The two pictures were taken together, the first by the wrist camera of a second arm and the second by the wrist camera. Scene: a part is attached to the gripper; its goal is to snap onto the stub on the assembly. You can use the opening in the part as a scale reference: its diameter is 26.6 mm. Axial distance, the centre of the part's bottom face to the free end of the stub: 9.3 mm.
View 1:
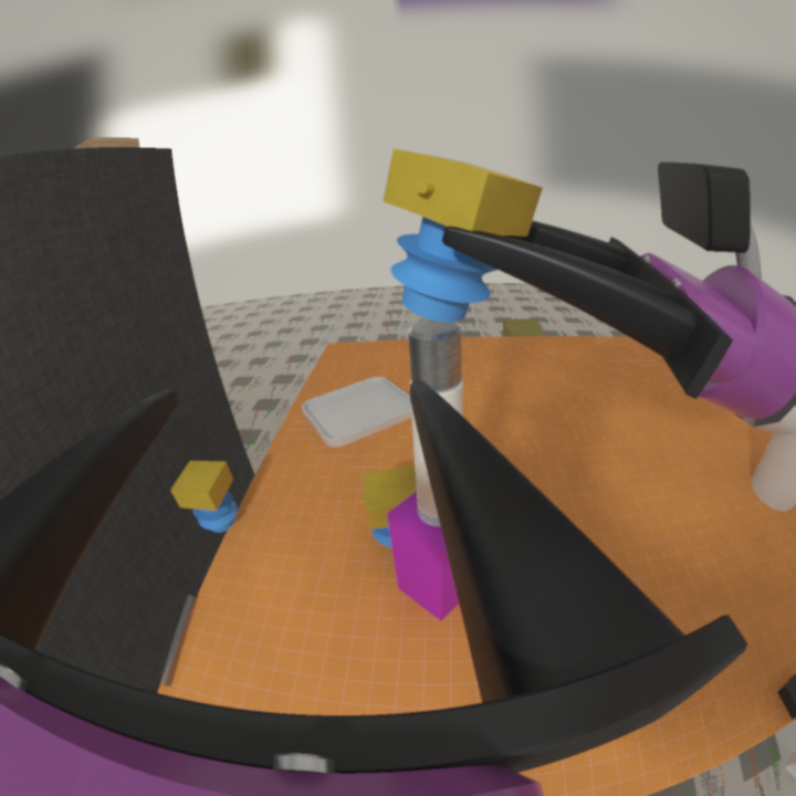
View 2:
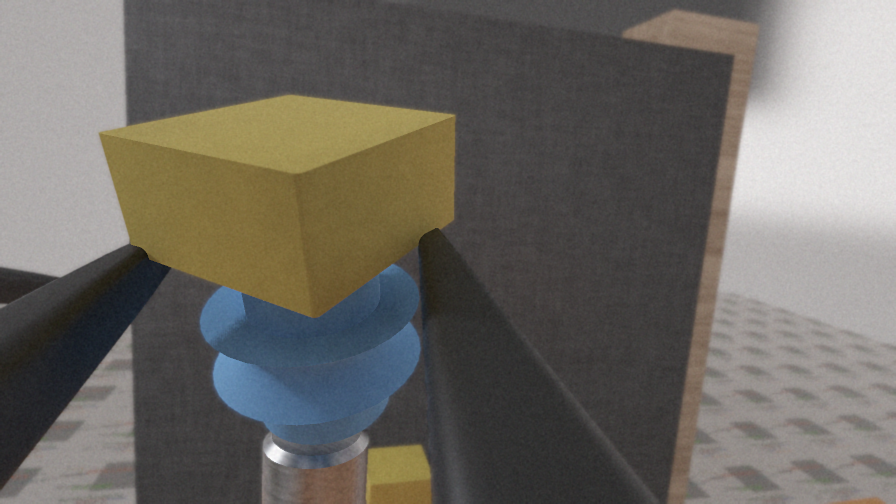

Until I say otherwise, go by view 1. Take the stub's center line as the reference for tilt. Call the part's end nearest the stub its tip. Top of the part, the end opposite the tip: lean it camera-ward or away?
Away

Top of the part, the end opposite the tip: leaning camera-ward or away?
Camera-ward

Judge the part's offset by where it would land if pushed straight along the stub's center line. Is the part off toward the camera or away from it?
away

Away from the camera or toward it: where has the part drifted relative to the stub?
Away from it

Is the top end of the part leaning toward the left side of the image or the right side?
Right side
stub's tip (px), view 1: (434, 326)
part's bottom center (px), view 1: (434, 306)
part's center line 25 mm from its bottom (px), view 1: (447, 257)
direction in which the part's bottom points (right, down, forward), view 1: [-0.19, 0.76, 0.62]
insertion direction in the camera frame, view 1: [0.08, 0.86, 0.51]
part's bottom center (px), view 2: (326, 396)
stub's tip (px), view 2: (317, 431)
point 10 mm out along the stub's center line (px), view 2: (318, 393)
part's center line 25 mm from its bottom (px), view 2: (316, 311)
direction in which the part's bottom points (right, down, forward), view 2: [-0.01, 0.90, 0.44]
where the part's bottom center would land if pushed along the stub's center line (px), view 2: (325, 431)
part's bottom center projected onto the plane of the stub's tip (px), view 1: (434, 324)
